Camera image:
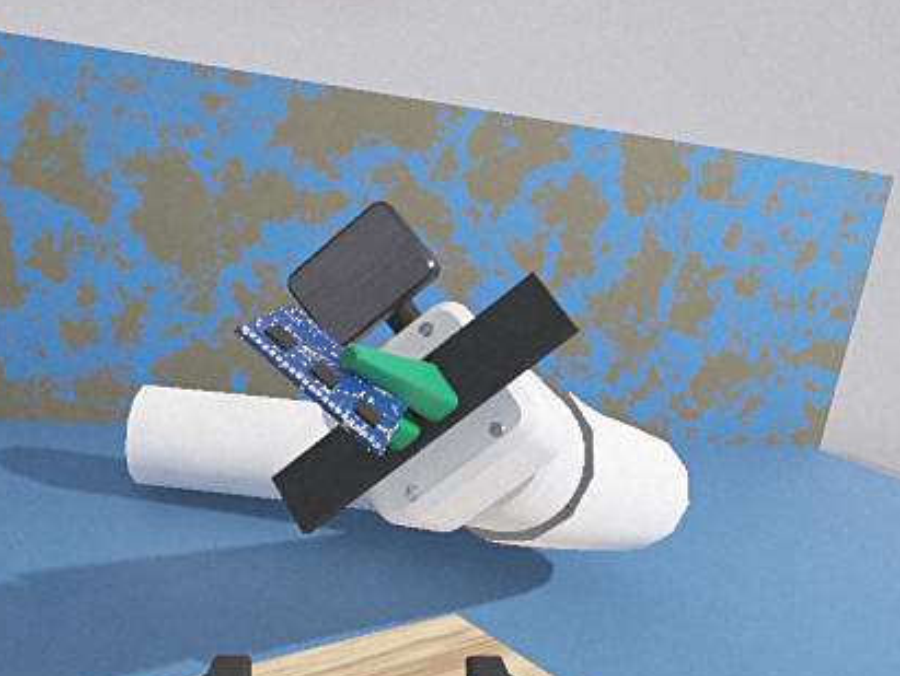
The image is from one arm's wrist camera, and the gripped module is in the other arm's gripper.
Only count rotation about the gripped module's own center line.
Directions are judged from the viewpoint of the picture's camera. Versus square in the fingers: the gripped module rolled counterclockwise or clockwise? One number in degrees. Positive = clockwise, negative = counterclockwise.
-10
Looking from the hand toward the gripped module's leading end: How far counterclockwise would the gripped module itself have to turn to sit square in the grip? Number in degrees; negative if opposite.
10
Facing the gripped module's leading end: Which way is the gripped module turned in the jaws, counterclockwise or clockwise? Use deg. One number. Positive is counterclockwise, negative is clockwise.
10
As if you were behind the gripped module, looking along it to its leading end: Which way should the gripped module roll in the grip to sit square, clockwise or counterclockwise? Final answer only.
counterclockwise
